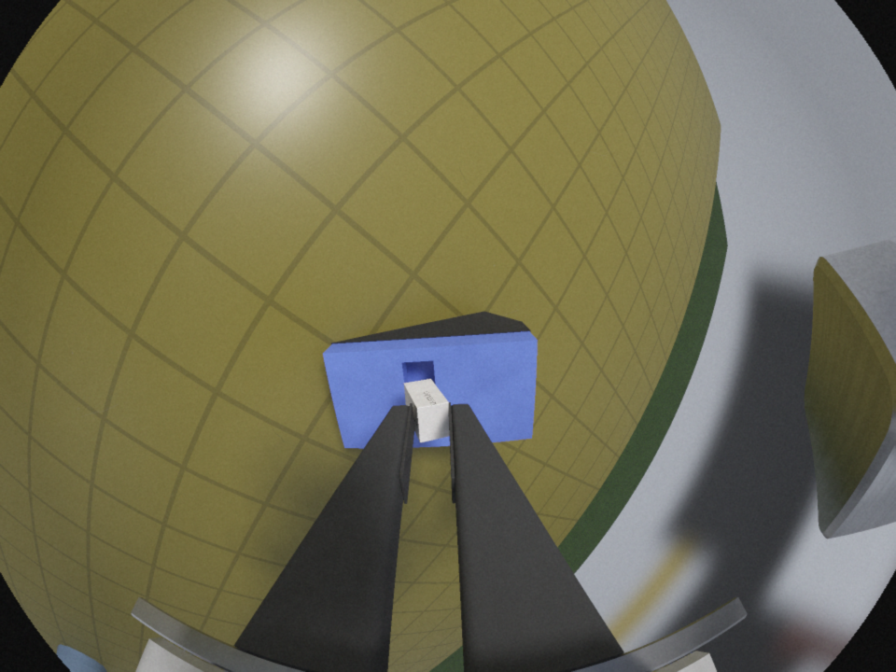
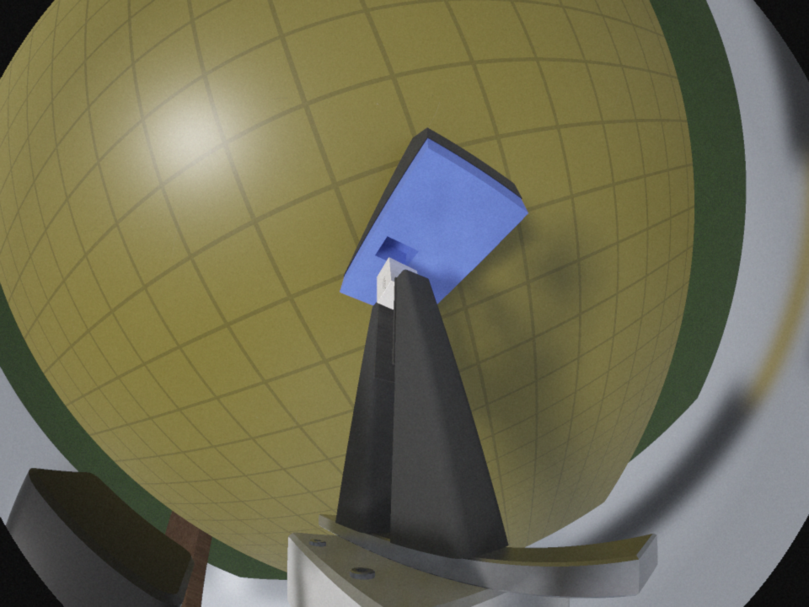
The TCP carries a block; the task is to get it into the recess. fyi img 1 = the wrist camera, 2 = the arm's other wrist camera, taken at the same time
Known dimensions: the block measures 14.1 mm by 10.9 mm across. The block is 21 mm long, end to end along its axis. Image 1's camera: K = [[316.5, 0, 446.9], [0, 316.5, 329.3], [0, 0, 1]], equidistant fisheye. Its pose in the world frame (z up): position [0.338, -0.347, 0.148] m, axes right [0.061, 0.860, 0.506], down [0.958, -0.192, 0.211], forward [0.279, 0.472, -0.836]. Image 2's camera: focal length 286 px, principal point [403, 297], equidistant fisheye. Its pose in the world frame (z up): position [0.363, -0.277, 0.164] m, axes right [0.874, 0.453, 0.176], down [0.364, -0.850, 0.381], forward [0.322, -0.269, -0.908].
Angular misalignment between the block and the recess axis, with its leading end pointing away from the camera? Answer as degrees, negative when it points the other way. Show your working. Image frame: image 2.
Leading end at [396, 273]
10 mm back along its center line: [398, 284]
If it were straight, that would be at [394, 290]
The difference has a component of 4.8 px closer to the camera
At about 1.64 px/mm, that's 4.8 / 1.64 = 2.9 mm
Its tail end leans asin(2.9 / 10) = 17° that way, so its leading end points farther from the camera
Final answer: 17
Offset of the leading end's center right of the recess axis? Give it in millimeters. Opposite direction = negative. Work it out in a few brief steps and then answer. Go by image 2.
Leading end at [396, 273], recess at [396, 253]
Gap along the axis ≈ 13.8 mm
Pushed straight in, it lands at [399, 253]
Its miss has a component of 2.9 px right
Scale that way ≈ 2.09 px/mm
Offset = 2.9 / 2.09 = 1.4 mm
Final answer: 1.4
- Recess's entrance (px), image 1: [419, 379]
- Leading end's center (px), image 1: [418, 396]
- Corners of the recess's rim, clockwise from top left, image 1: [401, 362], [433, 360], [436, 395], [406, 397]
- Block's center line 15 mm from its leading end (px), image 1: [429, 414]
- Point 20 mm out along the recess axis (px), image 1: [416, 401]
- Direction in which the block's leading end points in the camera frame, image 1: [-0.33, -0.24, 0.91]
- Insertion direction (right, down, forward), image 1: [-0.02, -0.28, 0.96]
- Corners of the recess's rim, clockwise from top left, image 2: [387, 236], [418, 251], [405, 269], [374, 255]
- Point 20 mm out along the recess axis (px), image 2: [392, 283]
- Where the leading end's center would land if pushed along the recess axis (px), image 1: [420, 382]
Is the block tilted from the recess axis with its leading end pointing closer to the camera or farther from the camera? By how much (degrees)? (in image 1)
4 degrees farther
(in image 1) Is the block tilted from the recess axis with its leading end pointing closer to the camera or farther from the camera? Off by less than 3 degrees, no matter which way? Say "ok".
Farther
